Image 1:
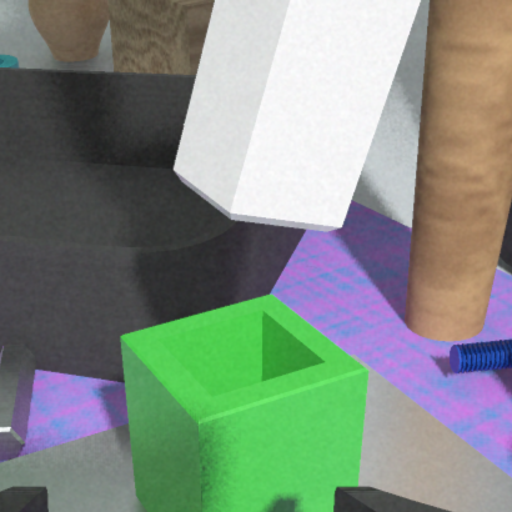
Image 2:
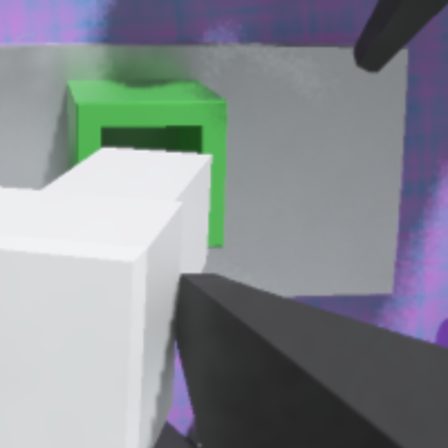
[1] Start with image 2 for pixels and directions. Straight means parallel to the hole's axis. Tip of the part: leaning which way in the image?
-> Right
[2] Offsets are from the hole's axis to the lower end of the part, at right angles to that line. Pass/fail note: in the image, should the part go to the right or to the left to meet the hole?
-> To the right
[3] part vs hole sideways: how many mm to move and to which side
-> 2 mm, right
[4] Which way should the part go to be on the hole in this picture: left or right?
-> right
